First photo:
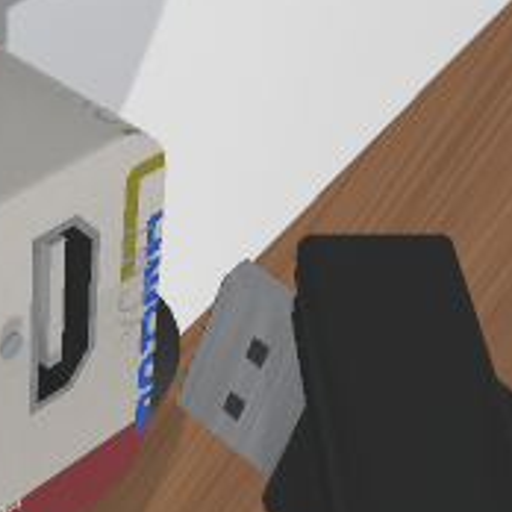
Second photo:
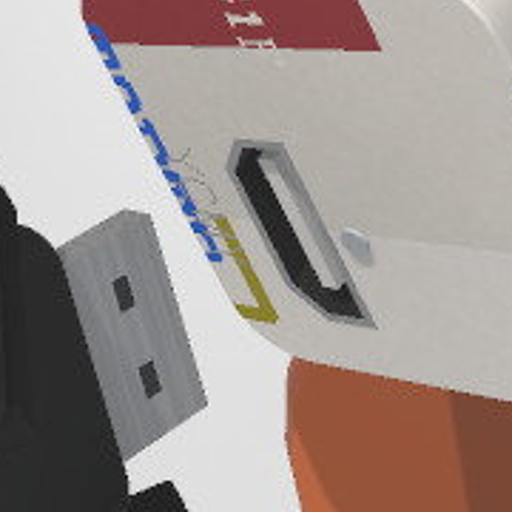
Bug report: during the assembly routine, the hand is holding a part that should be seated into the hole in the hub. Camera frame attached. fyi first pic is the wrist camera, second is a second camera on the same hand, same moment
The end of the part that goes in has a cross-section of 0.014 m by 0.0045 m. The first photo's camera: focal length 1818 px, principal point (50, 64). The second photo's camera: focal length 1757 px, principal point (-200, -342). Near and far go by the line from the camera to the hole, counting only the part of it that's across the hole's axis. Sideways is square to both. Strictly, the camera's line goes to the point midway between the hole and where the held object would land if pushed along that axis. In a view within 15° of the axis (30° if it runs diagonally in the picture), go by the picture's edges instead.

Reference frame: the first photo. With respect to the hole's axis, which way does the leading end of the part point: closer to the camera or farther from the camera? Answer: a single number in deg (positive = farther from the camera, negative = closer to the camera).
-15.5
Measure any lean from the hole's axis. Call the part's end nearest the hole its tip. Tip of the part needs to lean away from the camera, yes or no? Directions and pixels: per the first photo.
Yes
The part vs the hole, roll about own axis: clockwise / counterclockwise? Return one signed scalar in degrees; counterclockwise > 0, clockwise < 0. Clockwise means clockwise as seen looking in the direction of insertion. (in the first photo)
1.5
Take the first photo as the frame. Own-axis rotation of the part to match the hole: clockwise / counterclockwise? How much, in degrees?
Clockwise, 1.5°
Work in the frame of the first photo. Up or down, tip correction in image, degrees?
Down 4.2°
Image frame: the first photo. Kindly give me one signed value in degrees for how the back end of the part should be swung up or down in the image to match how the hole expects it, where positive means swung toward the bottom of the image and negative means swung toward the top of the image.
-4.2°
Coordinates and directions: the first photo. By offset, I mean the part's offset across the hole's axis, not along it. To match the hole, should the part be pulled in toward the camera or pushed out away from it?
Pulled in
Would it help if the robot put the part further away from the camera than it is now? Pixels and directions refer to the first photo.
No
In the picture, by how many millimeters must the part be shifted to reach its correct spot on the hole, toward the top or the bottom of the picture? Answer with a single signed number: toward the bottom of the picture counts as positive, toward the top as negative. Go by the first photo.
+5.1 mm
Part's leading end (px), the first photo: (215, 323)
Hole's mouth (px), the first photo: (64, 310)
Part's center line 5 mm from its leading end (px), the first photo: (272, 368)
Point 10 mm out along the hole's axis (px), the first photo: (168, 383)
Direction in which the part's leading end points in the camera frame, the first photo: [-0.74, -0.55, 0.37]
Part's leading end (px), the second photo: (159, 302)
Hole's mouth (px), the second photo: (292, 231)
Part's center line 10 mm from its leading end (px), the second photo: (53, 368)
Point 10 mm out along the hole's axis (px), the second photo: (218, 331)
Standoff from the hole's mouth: 8.2 mm
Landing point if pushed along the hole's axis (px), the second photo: (220, 224)
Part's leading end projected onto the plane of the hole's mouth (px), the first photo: (130, 267)
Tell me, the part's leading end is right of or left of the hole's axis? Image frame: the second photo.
Left
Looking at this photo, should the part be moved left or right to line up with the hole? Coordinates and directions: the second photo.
It should be moved right.
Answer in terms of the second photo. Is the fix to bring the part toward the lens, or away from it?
Toward the lens, 5.2 mm.
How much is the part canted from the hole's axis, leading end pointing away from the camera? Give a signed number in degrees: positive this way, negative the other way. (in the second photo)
4.1
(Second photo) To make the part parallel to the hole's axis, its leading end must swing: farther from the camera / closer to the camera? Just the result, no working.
Closer
